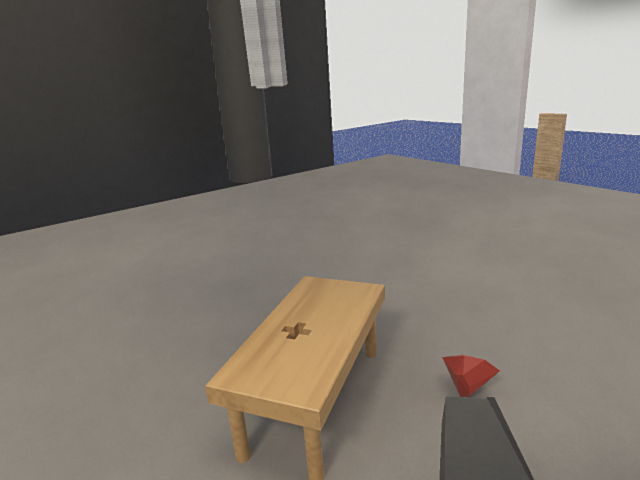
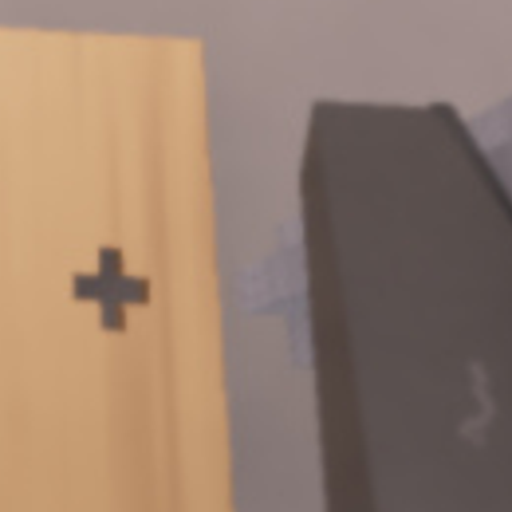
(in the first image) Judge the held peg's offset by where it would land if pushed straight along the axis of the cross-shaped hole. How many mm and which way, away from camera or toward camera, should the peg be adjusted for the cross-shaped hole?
1.2 mm away from the camera.
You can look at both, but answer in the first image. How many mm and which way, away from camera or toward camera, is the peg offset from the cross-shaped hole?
1.2 mm toward the camera.
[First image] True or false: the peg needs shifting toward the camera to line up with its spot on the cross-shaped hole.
False
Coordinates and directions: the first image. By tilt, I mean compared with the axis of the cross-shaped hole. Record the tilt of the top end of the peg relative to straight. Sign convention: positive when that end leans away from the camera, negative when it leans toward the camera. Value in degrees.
-6°
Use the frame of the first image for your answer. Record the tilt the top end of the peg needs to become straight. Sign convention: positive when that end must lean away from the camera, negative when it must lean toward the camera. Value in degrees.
6°
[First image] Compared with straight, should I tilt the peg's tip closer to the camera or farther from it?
Closer to the camera.
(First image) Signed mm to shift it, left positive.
-0.7 mm
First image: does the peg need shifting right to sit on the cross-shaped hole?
yes
